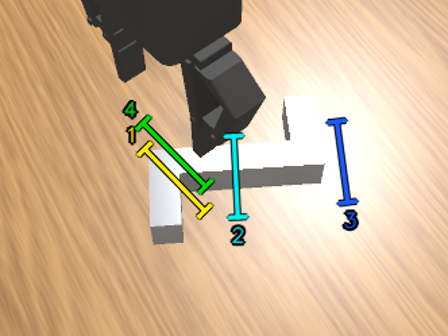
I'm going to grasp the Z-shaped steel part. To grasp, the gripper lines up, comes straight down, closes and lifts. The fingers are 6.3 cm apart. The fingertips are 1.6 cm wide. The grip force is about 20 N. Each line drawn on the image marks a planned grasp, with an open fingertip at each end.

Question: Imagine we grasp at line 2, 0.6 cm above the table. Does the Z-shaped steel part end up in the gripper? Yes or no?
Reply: Yes
